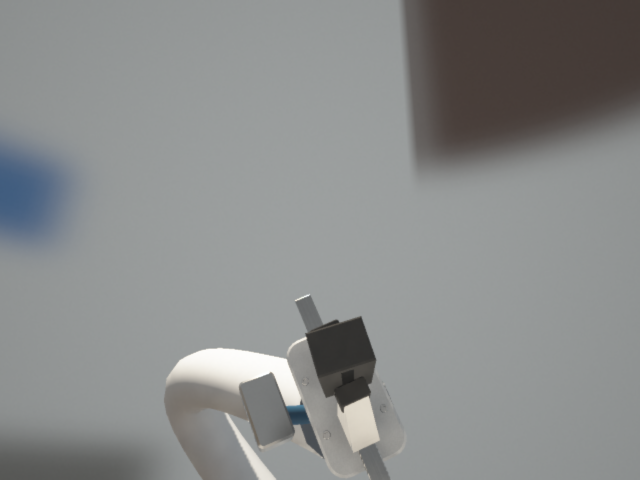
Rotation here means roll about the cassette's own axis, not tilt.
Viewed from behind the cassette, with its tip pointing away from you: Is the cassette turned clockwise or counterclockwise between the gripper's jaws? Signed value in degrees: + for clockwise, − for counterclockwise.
-6
